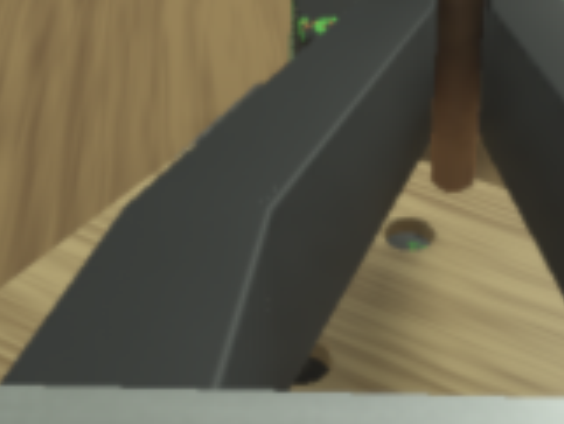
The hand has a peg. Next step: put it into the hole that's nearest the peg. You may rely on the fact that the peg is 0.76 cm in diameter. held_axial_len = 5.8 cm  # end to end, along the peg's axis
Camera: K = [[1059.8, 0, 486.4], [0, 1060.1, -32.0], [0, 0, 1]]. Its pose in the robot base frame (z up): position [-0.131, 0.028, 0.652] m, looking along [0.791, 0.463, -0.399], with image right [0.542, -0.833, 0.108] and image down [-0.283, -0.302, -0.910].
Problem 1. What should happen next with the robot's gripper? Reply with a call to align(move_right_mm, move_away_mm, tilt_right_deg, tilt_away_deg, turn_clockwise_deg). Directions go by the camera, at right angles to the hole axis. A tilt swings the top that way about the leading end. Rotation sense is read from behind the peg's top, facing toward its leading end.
align(-6.3, -5.9, 3, 0, 0)
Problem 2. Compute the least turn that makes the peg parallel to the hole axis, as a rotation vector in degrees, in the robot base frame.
[3, 2, 0]
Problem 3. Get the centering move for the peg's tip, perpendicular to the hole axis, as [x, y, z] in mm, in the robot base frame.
[-8.4, 2.2, 0.0]
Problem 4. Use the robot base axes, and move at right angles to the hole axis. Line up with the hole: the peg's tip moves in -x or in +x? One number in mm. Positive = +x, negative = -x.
-8
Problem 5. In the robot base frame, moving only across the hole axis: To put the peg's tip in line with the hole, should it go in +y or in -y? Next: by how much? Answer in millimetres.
2 mm +y
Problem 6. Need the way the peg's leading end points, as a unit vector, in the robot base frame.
[0.03, -0.05, -1.00]
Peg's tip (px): (452, 183)
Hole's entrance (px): (409, 233)
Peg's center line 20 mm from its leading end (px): (457, 80)
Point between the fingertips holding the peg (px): (459, 13)
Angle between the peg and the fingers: 90°
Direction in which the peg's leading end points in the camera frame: [-0.05, 0.91, 0.40]
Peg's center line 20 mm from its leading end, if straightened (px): (464, 80)
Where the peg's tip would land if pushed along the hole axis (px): (448, 215)
